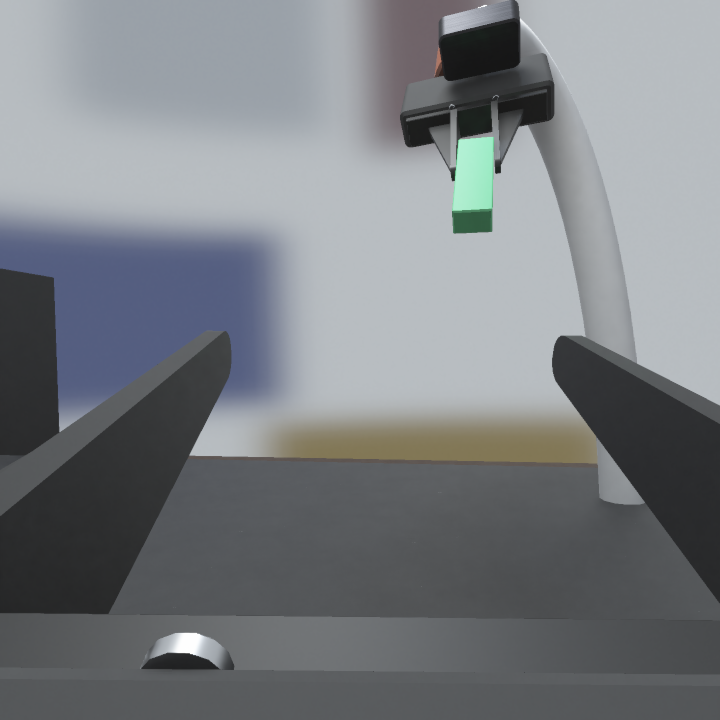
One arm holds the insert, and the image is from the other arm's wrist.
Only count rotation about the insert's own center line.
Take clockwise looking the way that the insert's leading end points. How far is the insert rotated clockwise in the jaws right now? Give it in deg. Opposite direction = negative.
-5
